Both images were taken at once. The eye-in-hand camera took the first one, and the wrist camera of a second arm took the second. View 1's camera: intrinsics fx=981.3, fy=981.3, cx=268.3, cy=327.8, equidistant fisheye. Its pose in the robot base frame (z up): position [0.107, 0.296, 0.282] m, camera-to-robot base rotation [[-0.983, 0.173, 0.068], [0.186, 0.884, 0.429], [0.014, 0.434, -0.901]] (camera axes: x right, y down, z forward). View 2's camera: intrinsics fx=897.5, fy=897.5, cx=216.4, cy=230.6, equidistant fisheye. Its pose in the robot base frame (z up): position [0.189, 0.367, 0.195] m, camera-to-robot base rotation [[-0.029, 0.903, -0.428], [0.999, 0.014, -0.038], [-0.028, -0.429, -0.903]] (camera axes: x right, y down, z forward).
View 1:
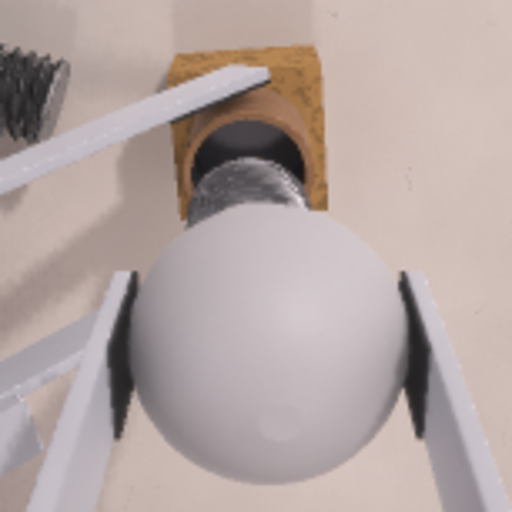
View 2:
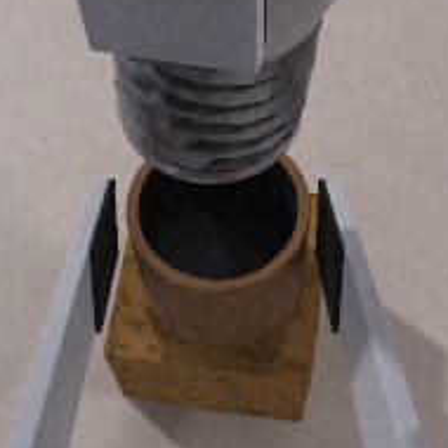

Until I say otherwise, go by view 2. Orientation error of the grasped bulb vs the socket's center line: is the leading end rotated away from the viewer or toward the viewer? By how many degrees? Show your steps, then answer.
If it were straight, the grasped bulb would be seen about 33° from end-on
It's seen about 36° from end-on
Its tail end leans 36 - 33 = 3° away from the viewer, so its leading end points toward the viewer
=> Toward, 3°
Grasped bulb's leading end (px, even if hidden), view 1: (248, 214)
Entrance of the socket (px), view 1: (248, 175)
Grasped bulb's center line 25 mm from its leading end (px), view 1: (256, 265)
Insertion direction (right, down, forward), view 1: [-0.01, -0.43, 0.90]
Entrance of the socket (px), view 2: (218, 205)
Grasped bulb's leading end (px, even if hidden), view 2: (210, 109)
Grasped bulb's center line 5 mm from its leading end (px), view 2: (211, 87)
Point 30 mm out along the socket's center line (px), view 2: (212, 106)
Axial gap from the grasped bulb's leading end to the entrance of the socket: 29.0 mm
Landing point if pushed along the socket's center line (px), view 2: (216, 204)
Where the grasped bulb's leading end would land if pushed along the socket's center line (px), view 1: (249, 174)
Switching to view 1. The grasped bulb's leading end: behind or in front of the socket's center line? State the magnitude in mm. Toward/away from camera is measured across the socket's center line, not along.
In front, 0.4 mm
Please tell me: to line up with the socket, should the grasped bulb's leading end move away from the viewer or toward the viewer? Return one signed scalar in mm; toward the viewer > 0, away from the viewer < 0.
-0.4
